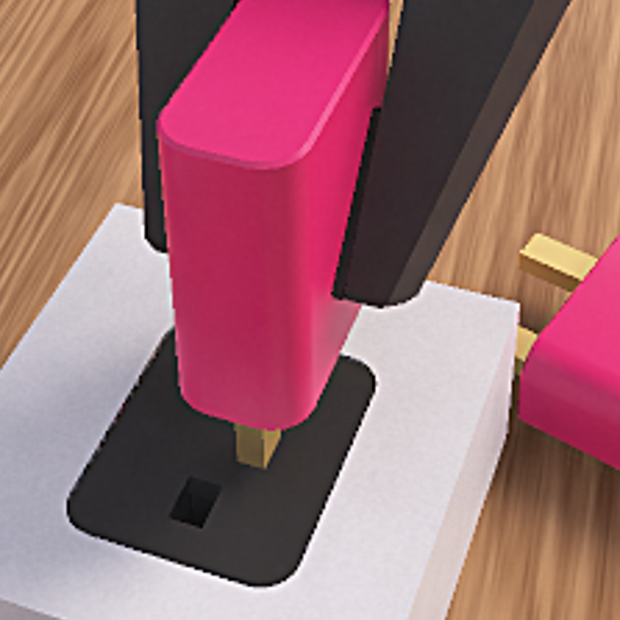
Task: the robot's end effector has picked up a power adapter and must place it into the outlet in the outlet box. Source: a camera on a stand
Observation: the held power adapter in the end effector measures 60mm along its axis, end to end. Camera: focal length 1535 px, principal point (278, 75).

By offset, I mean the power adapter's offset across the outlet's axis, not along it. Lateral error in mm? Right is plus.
8.9 mm
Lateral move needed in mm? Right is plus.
-8.9 mm
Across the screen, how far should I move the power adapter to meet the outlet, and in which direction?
8.9 mm to the left
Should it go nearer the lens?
Yes
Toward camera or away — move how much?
6.3 mm toward the camera.
